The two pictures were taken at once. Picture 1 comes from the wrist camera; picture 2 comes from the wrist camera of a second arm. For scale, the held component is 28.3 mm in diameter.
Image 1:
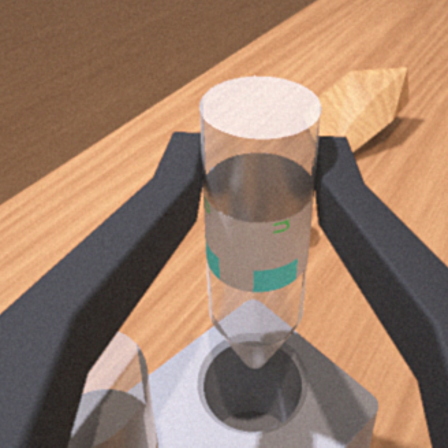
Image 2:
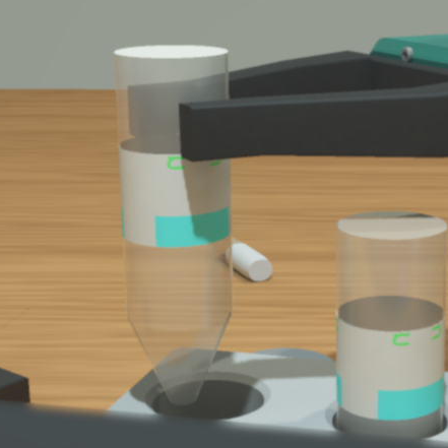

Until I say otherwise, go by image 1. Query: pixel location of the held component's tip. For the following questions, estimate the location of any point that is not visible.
(255, 358)
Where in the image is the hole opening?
(252, 379)
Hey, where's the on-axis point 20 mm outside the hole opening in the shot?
(253, 338)
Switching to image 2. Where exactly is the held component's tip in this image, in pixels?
(182, 399)
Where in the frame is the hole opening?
(208, 395)
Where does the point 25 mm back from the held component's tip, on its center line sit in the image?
(180, 312)
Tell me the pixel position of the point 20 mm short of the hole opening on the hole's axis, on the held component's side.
(206, 326)
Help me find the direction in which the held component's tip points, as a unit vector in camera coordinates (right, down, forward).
[-0.01, 0.97, 0.25]
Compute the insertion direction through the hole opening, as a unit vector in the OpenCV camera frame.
[0.00, 0.97, 0.25]
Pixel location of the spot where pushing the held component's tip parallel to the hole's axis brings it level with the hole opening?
(182, 400)
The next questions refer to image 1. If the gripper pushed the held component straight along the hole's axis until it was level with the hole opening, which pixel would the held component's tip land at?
(255, 358)
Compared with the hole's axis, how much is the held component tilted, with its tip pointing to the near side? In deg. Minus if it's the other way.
0
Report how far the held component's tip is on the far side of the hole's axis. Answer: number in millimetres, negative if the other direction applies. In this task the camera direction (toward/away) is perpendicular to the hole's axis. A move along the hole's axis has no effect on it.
7.3
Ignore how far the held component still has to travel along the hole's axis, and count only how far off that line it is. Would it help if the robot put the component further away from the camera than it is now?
No
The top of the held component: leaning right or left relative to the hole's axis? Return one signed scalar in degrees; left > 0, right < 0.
0
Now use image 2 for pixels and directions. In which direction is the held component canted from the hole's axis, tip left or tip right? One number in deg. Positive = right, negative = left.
0
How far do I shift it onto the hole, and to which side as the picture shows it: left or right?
6.9 mm to the right
